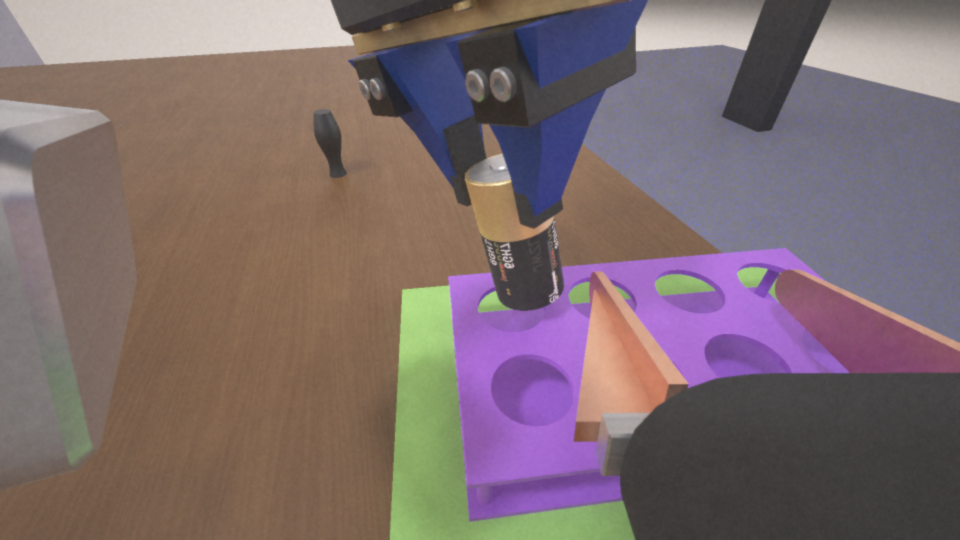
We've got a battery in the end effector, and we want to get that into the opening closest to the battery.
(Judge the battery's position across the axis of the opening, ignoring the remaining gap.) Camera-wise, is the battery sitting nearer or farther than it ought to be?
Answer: farther

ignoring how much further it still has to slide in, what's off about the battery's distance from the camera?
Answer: it's too far

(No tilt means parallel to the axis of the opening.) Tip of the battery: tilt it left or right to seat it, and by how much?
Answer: Left by 13°

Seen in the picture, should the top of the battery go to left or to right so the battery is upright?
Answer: right

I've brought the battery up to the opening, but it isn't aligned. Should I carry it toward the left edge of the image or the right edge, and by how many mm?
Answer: The left edge, 6.7 mm

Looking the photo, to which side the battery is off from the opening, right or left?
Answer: Right

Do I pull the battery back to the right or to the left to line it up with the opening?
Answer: left

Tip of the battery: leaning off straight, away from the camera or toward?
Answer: Toward

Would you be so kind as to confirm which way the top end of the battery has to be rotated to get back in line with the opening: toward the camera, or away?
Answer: Toward
